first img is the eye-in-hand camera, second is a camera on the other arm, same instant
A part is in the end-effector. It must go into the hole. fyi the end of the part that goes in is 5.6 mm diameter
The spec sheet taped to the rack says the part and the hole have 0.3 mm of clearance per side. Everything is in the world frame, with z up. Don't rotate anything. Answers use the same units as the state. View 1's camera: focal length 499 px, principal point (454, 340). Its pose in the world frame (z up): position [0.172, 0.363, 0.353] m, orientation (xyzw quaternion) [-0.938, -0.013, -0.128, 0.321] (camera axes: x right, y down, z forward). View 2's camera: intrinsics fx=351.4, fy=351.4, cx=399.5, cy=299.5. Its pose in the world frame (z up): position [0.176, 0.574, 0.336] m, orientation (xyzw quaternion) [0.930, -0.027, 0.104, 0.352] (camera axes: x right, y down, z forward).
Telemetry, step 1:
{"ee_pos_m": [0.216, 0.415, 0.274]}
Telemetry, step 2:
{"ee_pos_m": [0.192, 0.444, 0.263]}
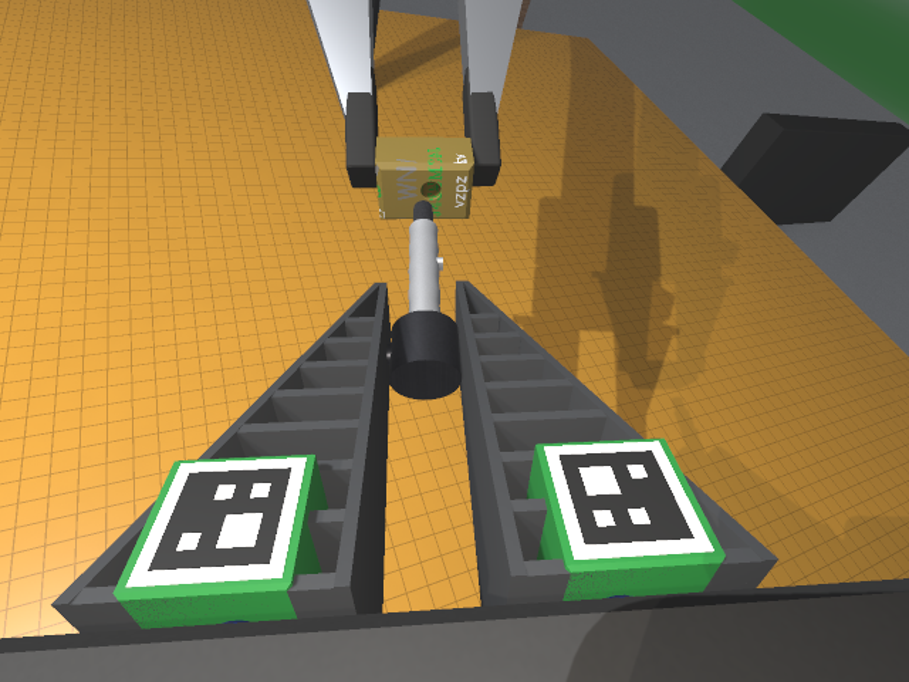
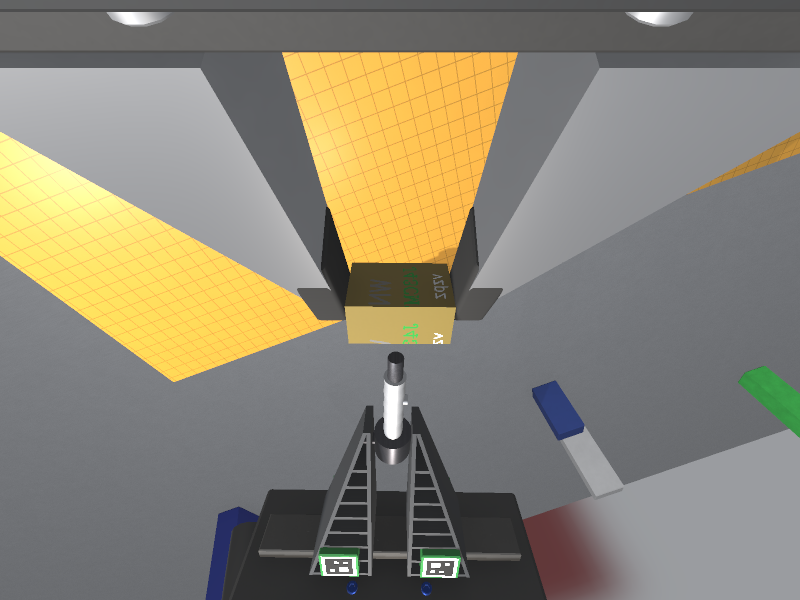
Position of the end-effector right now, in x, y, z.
[0.192, 0.444, 0.263]
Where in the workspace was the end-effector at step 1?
[0.216, 0.415, 0.274]
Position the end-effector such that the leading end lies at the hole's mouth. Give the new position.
[0.195, 0.456, 0.261]
